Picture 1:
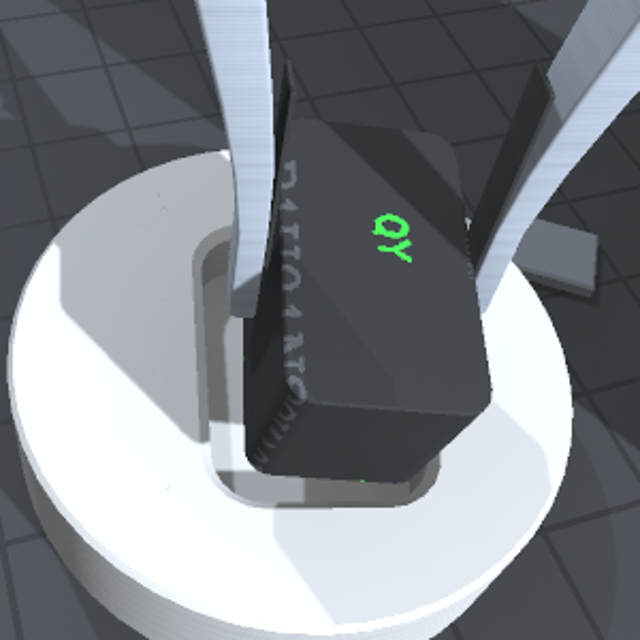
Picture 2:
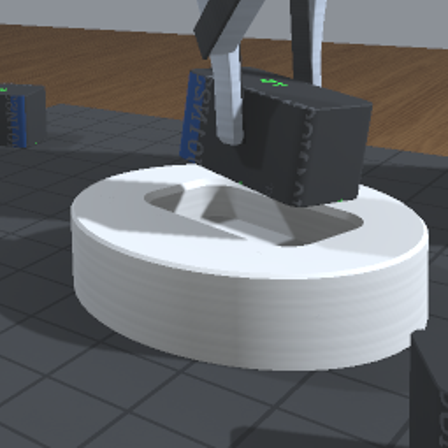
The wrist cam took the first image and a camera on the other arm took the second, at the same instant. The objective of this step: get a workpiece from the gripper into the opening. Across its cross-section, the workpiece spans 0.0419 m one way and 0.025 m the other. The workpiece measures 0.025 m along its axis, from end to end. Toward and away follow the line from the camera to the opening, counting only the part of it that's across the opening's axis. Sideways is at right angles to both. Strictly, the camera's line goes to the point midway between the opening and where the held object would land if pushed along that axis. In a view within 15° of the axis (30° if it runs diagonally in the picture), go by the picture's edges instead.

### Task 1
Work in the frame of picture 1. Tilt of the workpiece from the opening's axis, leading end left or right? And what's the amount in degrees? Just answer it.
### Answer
left, 7°

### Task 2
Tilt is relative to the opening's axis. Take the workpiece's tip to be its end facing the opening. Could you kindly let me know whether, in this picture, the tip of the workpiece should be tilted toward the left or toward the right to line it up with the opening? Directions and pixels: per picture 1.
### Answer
The tip should be tilted toward the right.

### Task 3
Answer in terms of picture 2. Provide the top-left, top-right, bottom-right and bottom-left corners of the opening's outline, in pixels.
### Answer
[138, 197], [217, 176], [369, 220], [283, 248]

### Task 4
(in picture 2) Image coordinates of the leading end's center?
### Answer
[263, 175]

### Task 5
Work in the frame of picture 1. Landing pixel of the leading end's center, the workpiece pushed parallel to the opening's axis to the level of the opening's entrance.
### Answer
[313, 380]

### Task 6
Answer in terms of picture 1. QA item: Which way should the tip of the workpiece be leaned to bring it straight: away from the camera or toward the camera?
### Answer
The tip should be leaned 4° toward the camera.

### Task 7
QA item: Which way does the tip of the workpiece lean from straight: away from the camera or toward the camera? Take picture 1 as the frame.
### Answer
The tip leans 4° away from the camera.

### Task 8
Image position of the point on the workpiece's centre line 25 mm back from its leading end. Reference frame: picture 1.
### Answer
[378, 255]

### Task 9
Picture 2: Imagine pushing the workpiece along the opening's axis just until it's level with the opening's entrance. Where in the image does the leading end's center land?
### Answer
[263, 213]

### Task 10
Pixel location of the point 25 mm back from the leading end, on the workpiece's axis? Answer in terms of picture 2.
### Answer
[276, 86]

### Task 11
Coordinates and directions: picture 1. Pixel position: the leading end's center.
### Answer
[325, 343]

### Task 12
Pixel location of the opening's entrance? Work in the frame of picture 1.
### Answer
[308, 351]

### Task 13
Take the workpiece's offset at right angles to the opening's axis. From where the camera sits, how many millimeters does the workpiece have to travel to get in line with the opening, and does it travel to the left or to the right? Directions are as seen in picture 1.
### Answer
2.1 mm, to the left

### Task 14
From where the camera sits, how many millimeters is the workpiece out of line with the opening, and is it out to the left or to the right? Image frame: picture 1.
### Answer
2.1 mm, to the right

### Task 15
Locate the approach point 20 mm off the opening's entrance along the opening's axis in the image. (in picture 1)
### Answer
[330, 276]

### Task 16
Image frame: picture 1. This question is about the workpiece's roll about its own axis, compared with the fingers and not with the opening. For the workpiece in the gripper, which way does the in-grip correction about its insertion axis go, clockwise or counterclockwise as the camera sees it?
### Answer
counterclockwise

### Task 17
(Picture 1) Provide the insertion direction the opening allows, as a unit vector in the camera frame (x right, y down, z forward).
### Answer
[-0.06, 0.60, 0.80]

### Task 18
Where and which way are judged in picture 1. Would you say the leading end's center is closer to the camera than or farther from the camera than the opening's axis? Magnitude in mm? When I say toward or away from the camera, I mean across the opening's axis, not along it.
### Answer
closer, 5.0 mm

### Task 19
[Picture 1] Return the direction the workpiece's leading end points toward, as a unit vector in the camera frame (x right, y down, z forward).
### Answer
[-0.14, 0.50, 0.85]

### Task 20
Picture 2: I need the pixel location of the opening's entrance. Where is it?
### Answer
[246, 208]

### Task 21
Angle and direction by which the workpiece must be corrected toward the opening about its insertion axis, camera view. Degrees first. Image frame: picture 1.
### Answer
3° counterclockwise

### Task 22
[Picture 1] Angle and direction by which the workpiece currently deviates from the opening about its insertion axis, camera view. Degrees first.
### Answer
3° clockwise

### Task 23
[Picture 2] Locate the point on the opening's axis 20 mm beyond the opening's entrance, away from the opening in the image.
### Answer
[245, 138]

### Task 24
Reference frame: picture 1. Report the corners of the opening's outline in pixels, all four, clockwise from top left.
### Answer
[200, 231], [384, 233], [438, 496], [214, 498]
